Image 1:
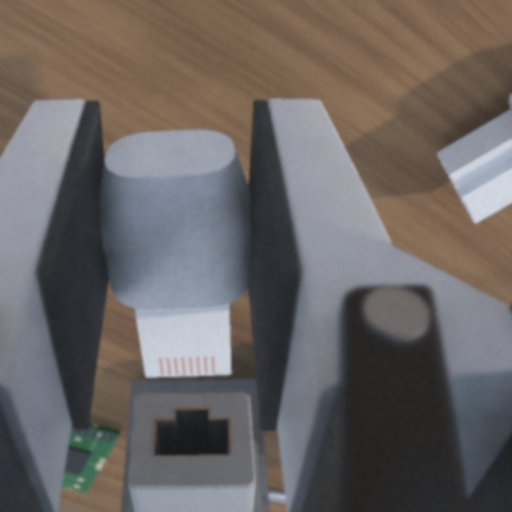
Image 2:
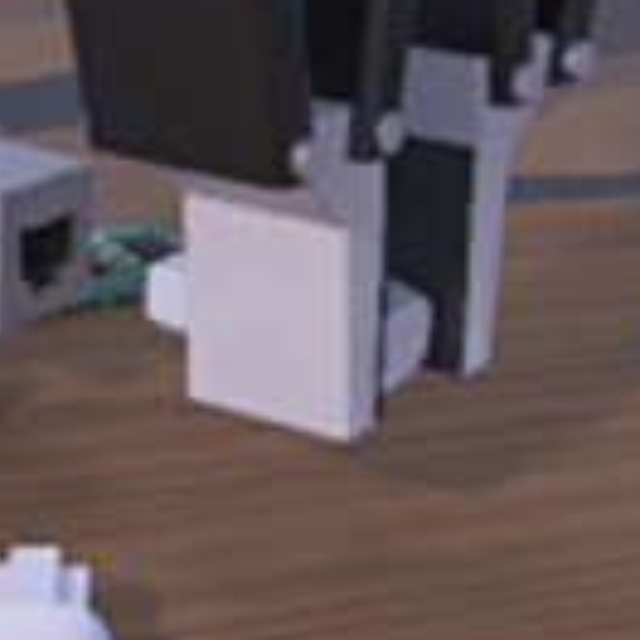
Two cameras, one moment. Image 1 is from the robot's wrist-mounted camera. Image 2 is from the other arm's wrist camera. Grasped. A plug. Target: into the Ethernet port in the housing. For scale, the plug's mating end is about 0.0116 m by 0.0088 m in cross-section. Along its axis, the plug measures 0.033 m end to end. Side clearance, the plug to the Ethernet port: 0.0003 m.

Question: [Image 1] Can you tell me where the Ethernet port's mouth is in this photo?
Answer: (192, 437)
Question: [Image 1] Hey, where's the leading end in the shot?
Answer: (188, 359)
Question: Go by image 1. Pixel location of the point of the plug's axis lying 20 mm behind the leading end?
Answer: (178, 246)
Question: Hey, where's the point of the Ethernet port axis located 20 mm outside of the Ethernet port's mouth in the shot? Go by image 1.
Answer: (187, 358)
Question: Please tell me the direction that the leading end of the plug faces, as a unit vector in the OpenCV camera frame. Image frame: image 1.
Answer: [0.06, 0.82, 0.56]
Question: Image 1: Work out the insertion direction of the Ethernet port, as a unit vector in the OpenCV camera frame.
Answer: [0.03, 0.81, 0.59]
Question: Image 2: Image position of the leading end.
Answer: (172, 279)
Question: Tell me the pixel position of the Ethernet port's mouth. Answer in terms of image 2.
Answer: (46, 247)
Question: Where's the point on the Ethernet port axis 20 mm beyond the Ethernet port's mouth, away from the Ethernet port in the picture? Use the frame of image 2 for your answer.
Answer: (172, 281)
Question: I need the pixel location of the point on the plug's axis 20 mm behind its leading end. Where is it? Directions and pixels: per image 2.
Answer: (309, 318)
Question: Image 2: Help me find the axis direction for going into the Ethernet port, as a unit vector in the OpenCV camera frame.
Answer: [-0.87, -0.22, 0.43]
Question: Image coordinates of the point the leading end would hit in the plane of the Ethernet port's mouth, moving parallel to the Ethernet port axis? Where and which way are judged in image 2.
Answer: (45, 245)
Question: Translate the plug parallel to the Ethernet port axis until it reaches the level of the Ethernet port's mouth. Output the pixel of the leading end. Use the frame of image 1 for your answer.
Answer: (192, 438)
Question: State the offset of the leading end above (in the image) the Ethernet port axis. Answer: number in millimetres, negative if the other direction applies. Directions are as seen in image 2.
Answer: 0
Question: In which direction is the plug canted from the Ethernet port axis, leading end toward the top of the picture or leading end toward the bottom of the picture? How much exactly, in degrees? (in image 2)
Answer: 1 deg up
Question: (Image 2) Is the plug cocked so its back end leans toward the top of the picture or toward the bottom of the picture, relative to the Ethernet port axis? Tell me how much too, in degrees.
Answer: 1 deg down
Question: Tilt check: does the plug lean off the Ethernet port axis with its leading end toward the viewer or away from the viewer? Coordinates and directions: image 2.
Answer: Toward
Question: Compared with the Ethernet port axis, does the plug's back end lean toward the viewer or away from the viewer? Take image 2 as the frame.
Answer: Away
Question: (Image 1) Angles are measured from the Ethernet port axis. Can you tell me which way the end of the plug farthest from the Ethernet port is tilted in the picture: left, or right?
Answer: Left
